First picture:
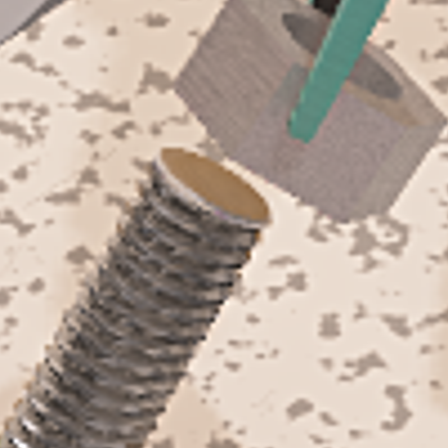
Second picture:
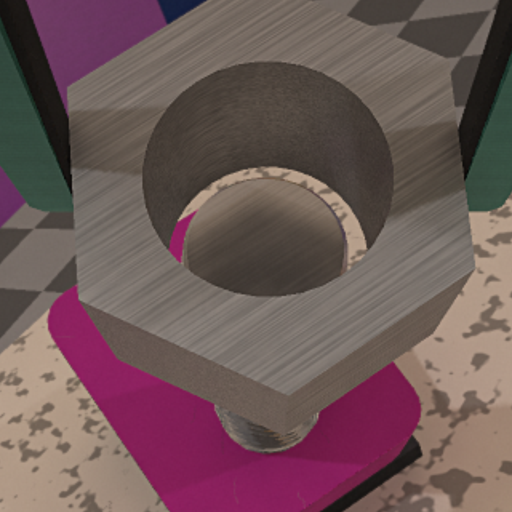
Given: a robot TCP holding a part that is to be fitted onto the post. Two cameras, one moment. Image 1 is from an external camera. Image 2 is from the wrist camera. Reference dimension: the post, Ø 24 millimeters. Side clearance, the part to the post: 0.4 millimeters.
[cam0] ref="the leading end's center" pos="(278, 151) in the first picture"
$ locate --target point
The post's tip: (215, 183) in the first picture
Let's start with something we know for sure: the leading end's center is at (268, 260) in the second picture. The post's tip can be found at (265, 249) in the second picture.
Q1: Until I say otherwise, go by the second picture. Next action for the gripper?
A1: Tilt the part's rear end 4° further from the camera, pivoting on its leading end. Move the part 7.0 mm further from the camera. Then guide it straight on.
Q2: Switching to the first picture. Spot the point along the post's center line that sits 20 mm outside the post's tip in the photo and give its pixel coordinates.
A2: (269, 85)
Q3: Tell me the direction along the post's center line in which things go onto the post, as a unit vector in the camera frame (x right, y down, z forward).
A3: [-0.46, 0.87, 0.17]
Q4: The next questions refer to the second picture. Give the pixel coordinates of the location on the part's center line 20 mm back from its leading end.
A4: (268, 178)
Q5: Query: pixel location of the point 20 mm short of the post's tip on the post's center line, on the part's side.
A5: (264, 163)
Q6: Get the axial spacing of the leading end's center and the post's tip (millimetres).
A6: 10.2 mm
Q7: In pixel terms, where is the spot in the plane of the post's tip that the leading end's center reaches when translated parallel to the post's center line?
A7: (268, 296)
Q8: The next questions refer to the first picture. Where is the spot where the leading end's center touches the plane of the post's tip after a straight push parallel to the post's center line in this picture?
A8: (250, 201)
